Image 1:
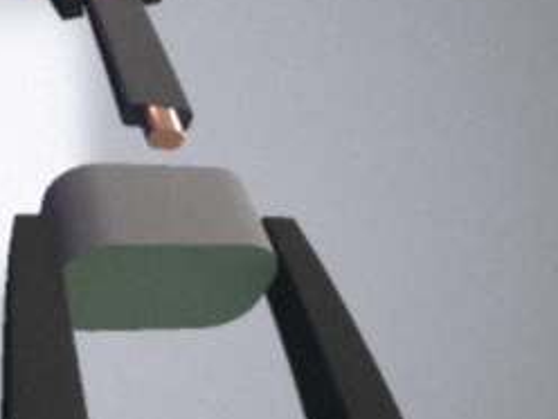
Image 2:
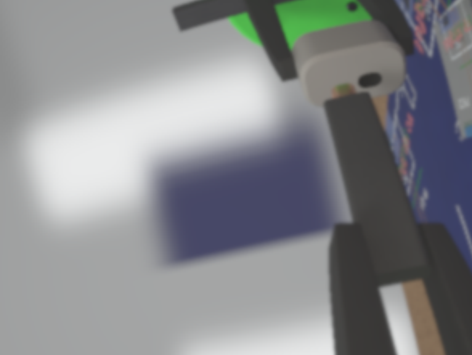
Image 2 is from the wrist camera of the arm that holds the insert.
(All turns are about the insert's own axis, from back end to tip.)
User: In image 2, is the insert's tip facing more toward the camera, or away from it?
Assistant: Away

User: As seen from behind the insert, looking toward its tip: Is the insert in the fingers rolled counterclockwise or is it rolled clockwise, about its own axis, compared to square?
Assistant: Counterclockwise
